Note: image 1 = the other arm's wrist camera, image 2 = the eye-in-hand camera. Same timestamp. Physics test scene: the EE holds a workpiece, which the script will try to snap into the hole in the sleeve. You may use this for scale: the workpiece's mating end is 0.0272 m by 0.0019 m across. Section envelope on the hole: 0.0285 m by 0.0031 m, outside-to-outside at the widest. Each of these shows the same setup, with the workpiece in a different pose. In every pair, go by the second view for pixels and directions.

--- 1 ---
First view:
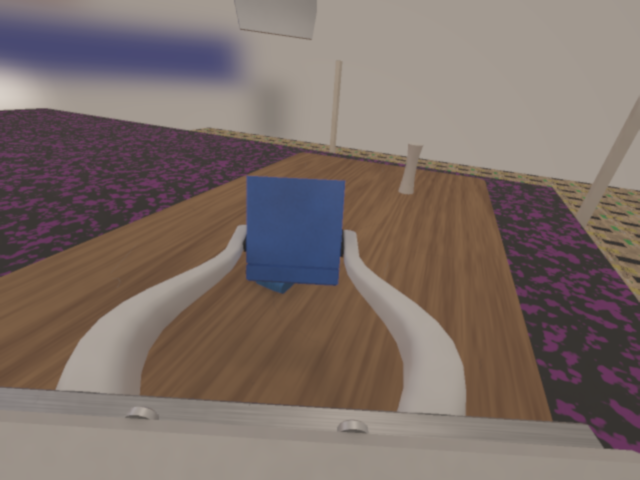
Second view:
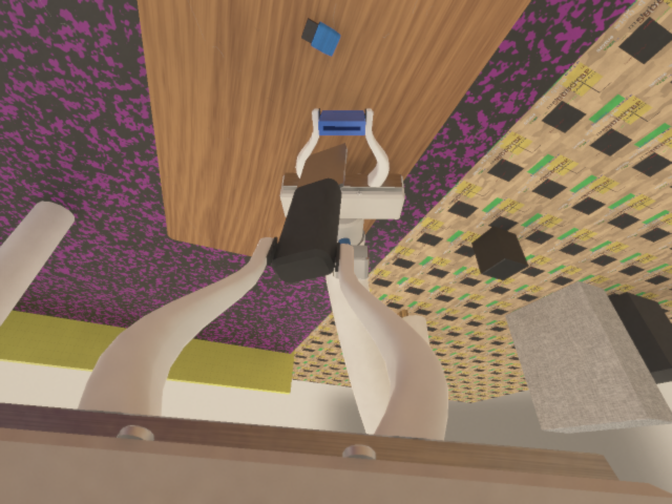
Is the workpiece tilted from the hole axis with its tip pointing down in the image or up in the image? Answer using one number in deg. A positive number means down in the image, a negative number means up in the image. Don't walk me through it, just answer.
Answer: -6
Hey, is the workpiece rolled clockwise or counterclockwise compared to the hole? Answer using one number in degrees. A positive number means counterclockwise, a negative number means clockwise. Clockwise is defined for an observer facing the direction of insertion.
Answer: +20
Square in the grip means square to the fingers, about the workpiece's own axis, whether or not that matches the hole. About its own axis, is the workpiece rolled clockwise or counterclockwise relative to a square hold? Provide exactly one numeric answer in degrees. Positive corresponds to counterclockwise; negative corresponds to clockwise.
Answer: +25
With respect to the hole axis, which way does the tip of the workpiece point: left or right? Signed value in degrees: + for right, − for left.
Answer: +2
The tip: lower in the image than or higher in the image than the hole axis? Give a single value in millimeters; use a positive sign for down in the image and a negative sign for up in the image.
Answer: +1.5
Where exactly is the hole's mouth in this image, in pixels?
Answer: (341, 128)

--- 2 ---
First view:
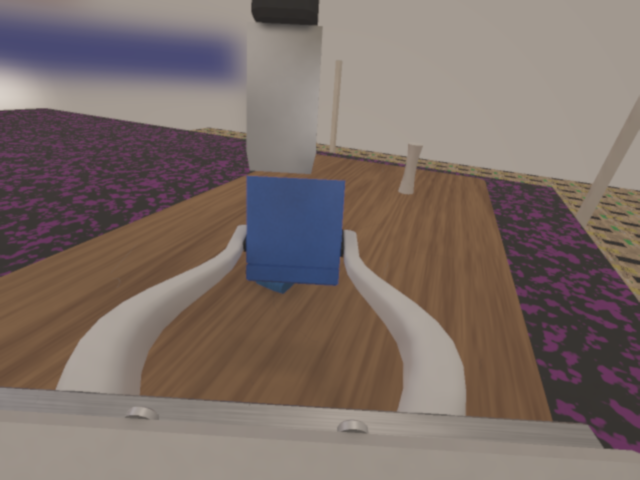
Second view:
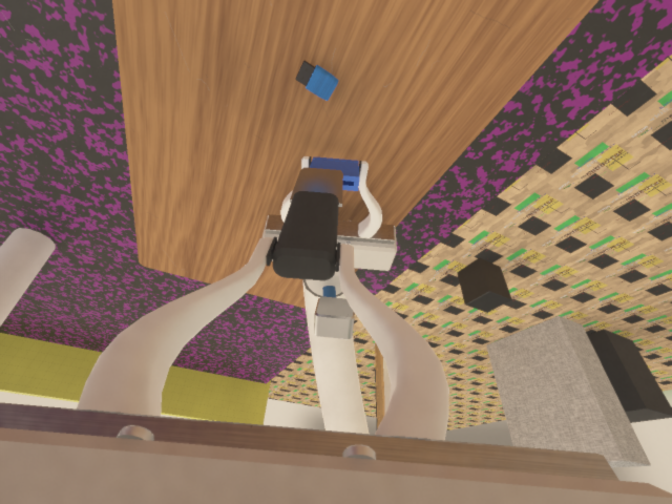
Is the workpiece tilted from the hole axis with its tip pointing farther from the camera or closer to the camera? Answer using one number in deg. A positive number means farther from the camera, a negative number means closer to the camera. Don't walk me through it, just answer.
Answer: -1
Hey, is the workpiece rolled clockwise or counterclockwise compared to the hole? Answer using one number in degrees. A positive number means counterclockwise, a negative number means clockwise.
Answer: 0
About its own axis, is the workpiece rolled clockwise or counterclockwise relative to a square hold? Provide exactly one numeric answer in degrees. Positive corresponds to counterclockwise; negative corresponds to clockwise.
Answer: 0
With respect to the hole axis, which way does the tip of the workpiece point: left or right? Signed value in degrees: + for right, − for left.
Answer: -1
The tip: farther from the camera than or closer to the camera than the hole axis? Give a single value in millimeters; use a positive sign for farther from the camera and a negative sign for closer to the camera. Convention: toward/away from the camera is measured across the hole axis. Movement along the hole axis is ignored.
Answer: -7.9
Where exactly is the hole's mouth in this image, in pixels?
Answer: (333, 182)

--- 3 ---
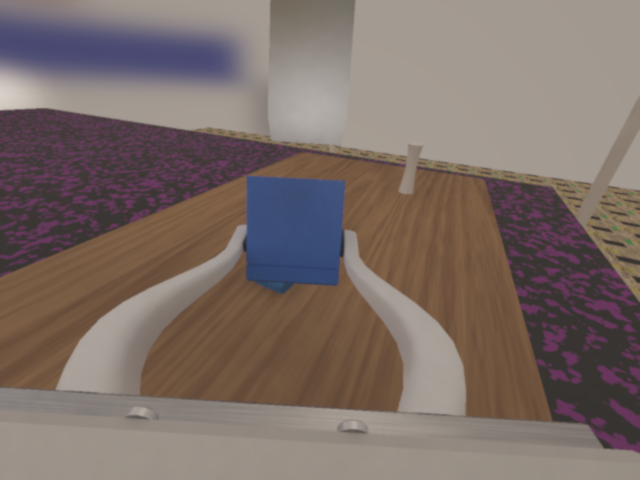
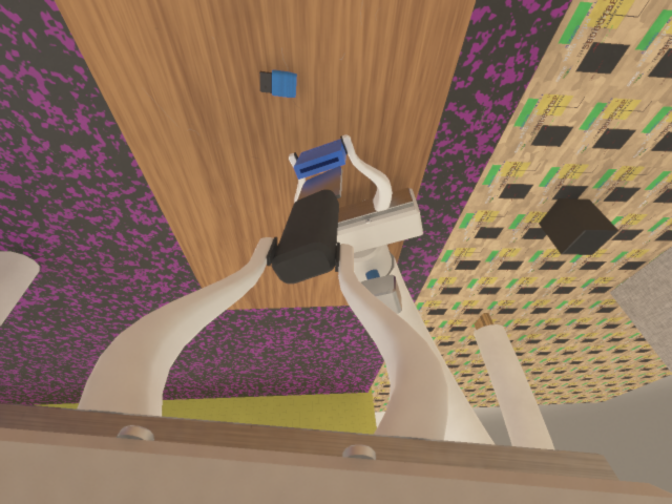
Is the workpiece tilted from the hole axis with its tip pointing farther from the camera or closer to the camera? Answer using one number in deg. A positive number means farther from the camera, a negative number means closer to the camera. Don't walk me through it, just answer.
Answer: 0
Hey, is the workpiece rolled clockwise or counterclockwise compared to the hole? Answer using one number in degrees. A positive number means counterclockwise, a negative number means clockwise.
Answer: +5
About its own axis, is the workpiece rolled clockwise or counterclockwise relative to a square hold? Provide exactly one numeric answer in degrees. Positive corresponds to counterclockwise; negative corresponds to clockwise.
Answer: +28
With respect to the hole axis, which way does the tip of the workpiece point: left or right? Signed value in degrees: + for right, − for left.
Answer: -1
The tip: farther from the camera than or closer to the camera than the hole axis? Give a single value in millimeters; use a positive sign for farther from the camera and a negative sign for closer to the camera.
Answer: +0.5
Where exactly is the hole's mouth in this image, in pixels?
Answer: (319, 165)

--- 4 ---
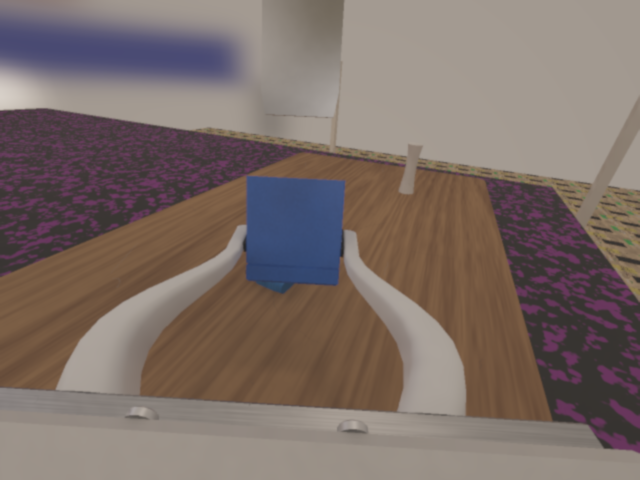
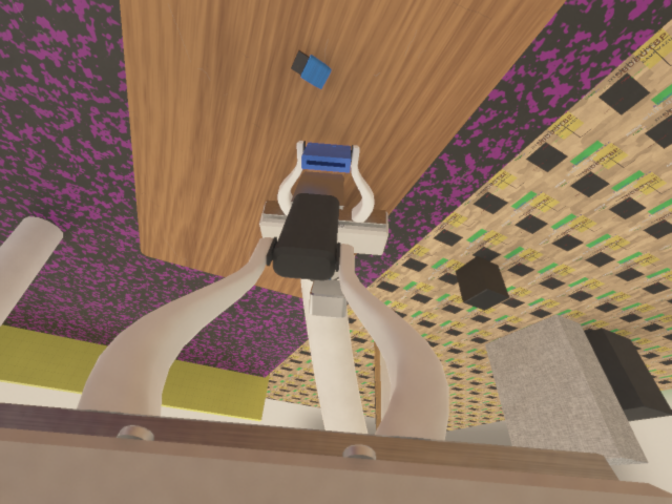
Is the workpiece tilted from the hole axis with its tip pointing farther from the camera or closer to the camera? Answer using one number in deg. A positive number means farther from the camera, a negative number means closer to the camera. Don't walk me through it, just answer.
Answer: 0
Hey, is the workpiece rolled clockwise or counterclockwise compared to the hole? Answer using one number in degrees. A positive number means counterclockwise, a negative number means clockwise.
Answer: 0
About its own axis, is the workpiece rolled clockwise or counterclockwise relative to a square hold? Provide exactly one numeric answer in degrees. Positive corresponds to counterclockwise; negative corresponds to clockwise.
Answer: 0
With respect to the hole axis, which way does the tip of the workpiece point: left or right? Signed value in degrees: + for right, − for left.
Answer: 0
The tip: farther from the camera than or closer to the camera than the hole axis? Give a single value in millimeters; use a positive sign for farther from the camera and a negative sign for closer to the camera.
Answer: 0.0
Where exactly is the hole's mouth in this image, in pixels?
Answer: (325, 163)

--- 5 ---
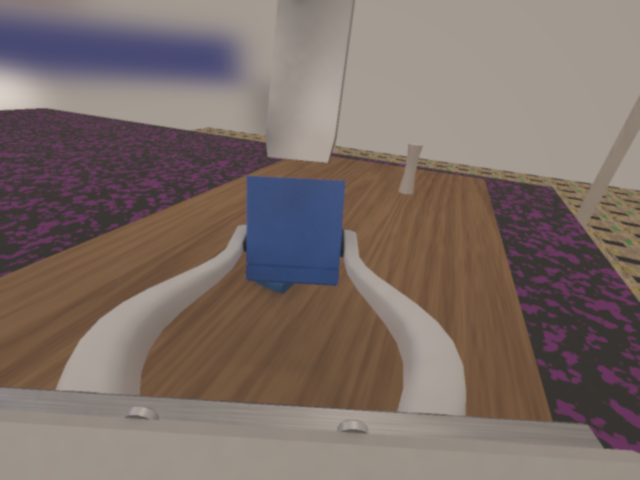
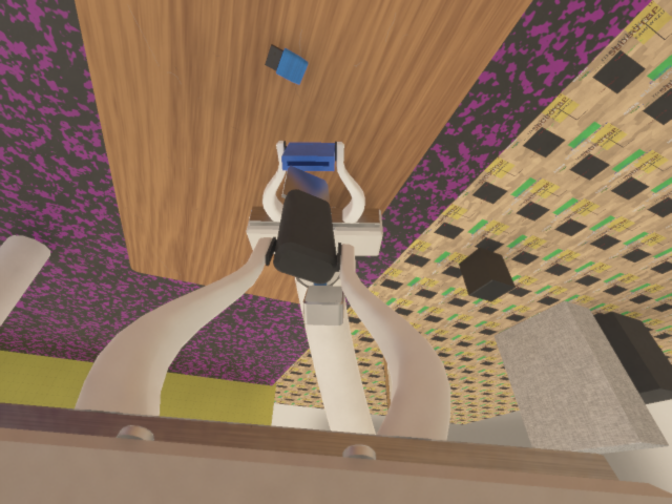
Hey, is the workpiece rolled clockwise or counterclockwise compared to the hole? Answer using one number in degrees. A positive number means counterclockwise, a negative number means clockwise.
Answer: -24
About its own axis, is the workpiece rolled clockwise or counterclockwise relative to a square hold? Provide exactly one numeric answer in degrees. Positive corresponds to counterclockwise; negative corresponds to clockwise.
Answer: -21
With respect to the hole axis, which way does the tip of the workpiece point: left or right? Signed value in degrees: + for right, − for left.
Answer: -4
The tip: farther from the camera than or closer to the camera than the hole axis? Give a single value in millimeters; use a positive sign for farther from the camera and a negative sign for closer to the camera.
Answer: +4.4
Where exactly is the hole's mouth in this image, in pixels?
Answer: (308, 163)
